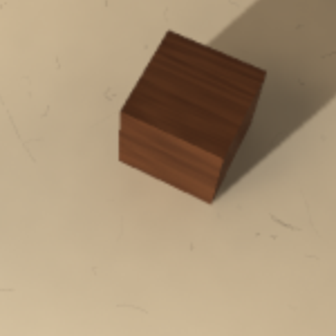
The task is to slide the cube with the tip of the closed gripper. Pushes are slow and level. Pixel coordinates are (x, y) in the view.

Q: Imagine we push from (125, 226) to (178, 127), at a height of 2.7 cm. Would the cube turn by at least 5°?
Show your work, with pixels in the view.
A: In the view, it goes mostly up.
The center of mass is at (189, 117). Projected to the push's height, it's at (191, 108).
The push's line passes through the center of mass.
Pushing up, through the center of mass, slides it with almost no turn.
Answer: No.
